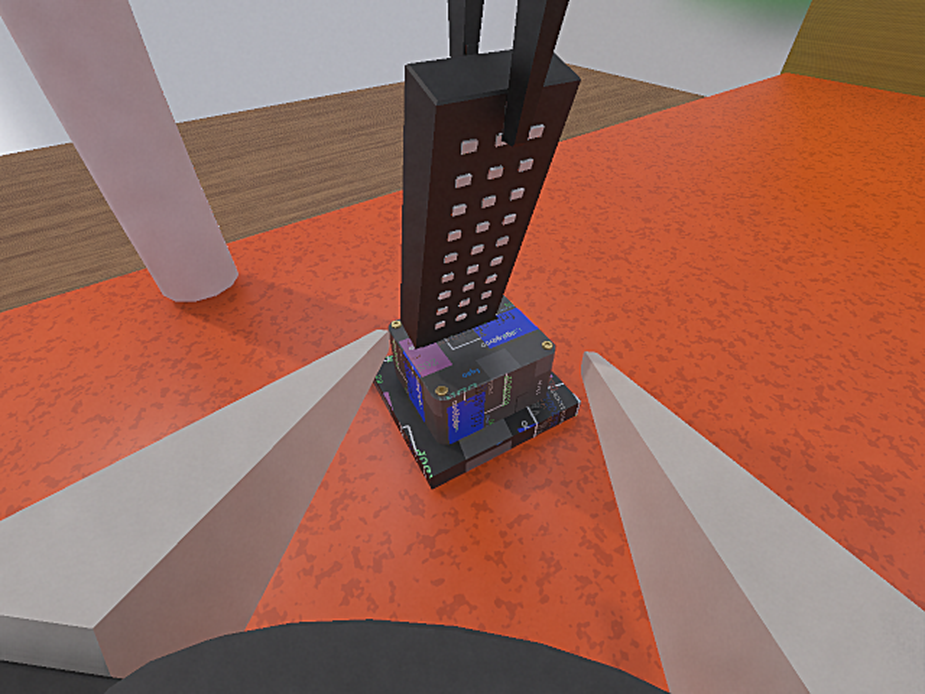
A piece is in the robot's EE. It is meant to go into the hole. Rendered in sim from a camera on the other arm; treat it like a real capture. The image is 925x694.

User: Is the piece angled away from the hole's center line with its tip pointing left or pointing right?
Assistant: left

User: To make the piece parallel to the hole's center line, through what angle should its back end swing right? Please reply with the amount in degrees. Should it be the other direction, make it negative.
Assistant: -7.6

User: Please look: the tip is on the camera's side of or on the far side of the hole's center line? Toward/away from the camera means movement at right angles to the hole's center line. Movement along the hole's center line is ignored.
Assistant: camera's side

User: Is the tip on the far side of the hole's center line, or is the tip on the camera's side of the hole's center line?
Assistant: camera's side

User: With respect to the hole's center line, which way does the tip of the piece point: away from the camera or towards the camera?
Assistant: away

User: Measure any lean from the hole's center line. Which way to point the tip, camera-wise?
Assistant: Toward the camera.

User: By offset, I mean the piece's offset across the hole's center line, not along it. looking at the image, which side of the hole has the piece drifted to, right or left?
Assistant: left

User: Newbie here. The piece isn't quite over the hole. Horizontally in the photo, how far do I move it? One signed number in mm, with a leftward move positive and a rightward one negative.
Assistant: -2.5 mm

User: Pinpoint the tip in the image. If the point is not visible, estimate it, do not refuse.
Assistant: (448, 320)

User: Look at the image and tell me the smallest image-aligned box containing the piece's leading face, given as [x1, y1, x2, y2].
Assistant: [401, 294, 492, 348]

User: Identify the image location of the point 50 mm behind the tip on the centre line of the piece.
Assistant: (460, 257)

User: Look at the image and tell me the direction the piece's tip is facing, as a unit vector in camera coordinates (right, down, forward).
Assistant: [-0.13, 0.50, 0.86]

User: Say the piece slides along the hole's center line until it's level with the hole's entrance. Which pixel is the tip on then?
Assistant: (449, 344)
